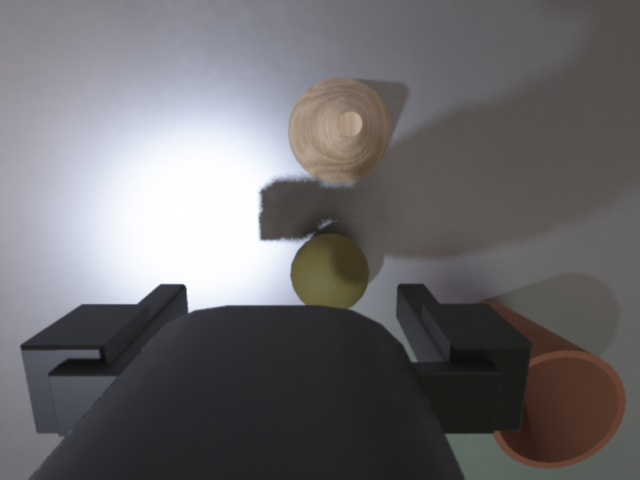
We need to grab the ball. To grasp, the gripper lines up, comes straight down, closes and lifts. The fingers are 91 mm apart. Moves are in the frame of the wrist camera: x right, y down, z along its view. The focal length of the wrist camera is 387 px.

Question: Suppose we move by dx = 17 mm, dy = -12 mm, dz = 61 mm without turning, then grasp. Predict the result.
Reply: It's held firmly, and lifts cleanly.

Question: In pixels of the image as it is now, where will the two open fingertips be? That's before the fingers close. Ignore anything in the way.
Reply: [250, 264] and [404, 264]
